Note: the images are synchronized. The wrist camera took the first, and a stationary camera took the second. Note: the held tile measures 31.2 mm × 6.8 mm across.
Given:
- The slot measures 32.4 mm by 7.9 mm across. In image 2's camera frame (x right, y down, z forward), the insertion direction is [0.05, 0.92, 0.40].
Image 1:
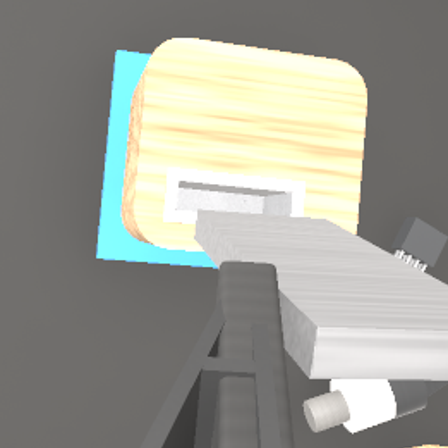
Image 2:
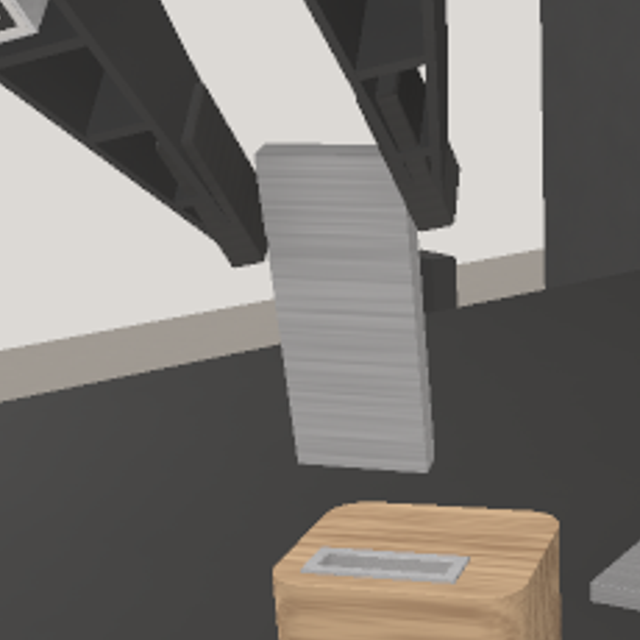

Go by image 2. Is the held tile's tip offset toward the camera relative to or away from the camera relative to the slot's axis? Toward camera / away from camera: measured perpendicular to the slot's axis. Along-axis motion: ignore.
Toward

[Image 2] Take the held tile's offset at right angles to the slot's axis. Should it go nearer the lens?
No

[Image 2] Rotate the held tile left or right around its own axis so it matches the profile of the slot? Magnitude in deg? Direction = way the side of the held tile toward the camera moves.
Left, 1.2 degrees

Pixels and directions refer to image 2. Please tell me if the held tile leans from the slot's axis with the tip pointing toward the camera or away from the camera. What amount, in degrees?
Away, 12.3 degrees

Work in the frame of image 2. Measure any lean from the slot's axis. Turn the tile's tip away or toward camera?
toward

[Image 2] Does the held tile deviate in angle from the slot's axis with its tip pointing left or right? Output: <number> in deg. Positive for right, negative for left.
1.9

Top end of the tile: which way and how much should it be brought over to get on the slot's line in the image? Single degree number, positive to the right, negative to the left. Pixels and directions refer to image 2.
1.9°

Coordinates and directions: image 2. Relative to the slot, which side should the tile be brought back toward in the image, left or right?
Right

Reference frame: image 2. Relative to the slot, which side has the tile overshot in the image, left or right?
Left
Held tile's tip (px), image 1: (261, 228)
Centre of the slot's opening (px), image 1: (236, 201)
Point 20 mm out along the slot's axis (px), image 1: (255, 198)
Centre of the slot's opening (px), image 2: (385, 562)
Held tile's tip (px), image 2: (366, 461)
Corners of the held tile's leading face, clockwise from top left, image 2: (307, 449), (434, 458), (427, 473), (298, 463)
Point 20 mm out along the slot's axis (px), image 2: (380, 485)
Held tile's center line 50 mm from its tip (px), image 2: (343, 257)
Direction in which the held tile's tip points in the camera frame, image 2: [0.07, 0.81, 0.59]
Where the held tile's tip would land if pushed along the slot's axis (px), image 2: (374, 574)
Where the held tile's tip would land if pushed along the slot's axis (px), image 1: (232, 227)

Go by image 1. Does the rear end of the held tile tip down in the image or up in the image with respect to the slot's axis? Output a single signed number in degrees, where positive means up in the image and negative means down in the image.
-12.3

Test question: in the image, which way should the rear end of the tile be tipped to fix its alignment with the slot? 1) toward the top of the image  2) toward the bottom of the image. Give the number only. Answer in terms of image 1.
1

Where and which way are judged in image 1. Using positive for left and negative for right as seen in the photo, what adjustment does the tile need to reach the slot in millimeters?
-1.2 mm

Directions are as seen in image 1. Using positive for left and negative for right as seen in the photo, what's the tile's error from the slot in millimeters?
+1.2 mm
